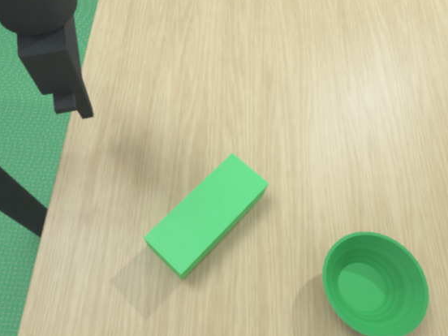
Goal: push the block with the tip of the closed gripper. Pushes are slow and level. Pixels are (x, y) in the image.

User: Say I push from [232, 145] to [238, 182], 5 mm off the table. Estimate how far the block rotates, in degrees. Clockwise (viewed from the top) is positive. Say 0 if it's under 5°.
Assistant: 11
